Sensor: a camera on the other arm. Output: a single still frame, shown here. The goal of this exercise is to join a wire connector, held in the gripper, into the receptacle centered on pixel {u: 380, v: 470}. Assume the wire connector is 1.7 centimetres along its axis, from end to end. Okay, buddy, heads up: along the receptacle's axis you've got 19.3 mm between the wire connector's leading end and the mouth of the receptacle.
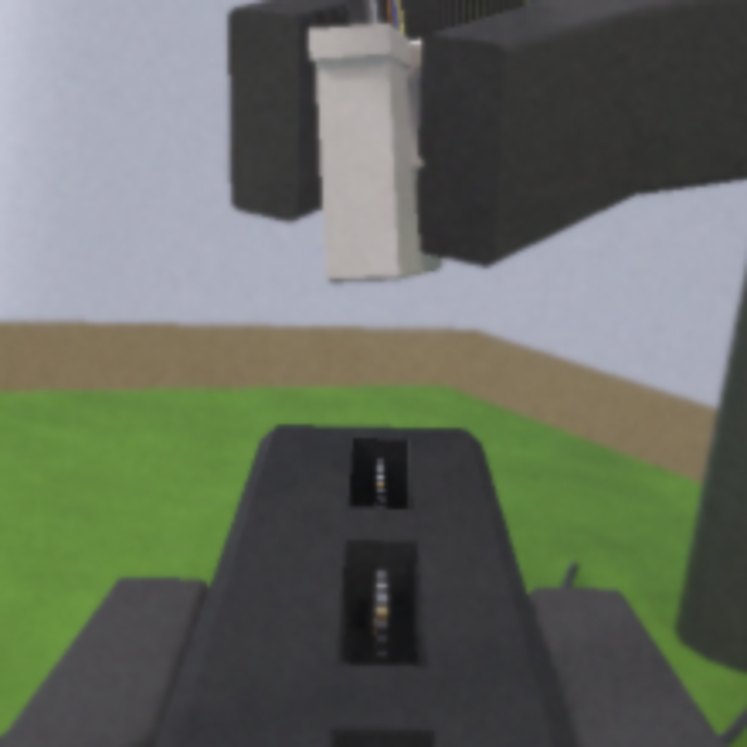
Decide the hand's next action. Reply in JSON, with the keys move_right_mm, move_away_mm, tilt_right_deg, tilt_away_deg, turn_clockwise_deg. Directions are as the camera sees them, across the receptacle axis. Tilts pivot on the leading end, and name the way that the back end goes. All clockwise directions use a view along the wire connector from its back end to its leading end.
{"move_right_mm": -0.5, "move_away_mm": 15.2, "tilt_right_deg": 4, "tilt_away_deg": -5, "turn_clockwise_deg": -10}
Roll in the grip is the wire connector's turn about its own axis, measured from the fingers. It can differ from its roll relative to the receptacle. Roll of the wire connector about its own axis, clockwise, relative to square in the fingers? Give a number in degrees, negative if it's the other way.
-21
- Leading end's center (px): x=391, y=275
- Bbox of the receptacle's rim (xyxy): [348, 438, 414, 509]
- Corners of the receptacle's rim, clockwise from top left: x=353, y=438, x=408, y=439, x=414, y=509, x=348, y=507
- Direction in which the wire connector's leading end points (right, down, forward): [0.05, 1.00, 0.03]
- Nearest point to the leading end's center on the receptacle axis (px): x=385, y=253
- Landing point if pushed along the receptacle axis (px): x=386, y=521
